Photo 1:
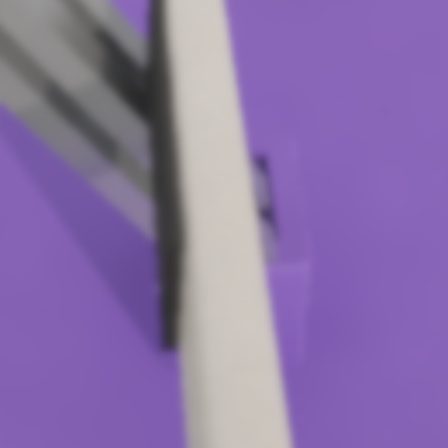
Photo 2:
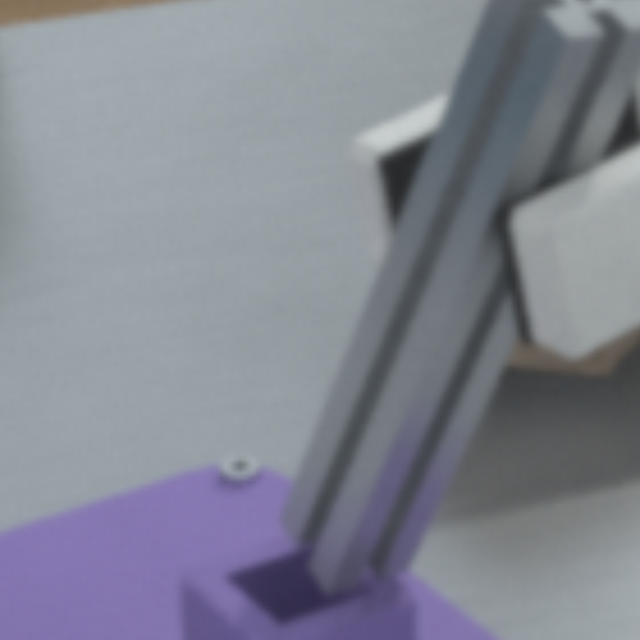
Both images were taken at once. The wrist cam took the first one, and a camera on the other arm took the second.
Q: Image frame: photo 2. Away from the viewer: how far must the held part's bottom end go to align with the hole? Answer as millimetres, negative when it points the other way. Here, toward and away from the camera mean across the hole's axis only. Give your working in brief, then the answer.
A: Photo 2: tip at (342, 546), hole at (298, 583)
Photo 1: tip at (231, 227), hole at (227, 196)
Let g be the gap along the axis, d the offset away from photo 2's camera, and s the offset to the right in photo 2
s ≈ 4.6 mm
In photo 2 it looks 3.7 mm out along the axis: 0.85 g + 0.53 d - 0.01 s = 3.7
In photo 1 it looks 0.5 mm across the axis (right is positive): 0.89 d - 0.45 s = 0.5
Solving: g = 2.6 mm, d = 2.9 mm
=> -2.9
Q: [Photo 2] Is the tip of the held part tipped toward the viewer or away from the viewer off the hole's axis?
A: away
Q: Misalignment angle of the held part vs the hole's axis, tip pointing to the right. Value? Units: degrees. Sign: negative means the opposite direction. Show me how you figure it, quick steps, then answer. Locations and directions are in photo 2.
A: Tip at (342, 546)
50 mm back along its center line: (502, 178)
If it were straight, that would be at (335, 83)
The difference has a component of 159.9 px to the right
At about 11.09 px/mm, that's 159.9 / 11.09 = 14.4 mm
Its top leans asin(14.4 / 50) = 17° that way, so its tip points to the left
=> -17
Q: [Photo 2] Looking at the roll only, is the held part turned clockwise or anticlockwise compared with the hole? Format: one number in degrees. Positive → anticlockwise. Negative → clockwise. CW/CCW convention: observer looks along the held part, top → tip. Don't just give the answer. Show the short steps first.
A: Across its tip, its midline runs from (318, 510) to (367, 583)
Matched to the hole, that would run from (318, 510) to (367, 583)
So it's rolled about 0°
=> 0
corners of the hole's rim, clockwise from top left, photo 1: (179, 156), (267, 153), (278, 238), (184, 241)
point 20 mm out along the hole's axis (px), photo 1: (228, 100)
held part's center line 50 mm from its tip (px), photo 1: (32, 24)
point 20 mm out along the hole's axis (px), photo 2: (293, 408)
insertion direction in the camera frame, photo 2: [0.04, 0.90, 0.44]
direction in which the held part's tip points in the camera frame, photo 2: [-0.24, 0.71, 0.66]
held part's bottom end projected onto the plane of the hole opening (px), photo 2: (343, 568)
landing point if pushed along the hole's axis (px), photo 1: (231, 239)
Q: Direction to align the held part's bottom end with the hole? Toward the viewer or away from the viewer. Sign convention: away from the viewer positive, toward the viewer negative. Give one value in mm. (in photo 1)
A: 5.4
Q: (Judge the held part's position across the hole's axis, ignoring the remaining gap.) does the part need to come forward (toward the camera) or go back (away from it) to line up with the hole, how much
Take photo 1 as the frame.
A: back, 5.4 mm
